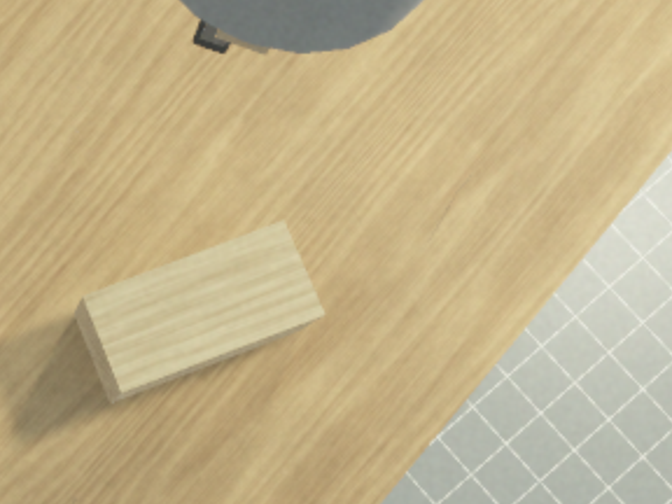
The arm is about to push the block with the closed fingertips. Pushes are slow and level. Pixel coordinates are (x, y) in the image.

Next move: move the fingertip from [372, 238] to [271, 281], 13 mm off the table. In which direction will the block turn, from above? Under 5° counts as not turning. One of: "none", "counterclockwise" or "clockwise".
none
